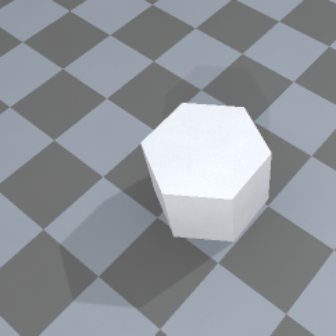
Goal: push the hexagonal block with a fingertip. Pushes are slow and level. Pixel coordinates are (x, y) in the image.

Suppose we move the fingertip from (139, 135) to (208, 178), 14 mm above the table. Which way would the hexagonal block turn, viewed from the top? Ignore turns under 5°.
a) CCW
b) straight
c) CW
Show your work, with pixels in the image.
In the image, it goes mostly right.
The center of mass is at (208, 172). Projected to the push's height, it's at (209, 179).
The push's line passes through the center of mass.
Pushing right, through the center of mass, slides it with almost no turn.
Answer: b
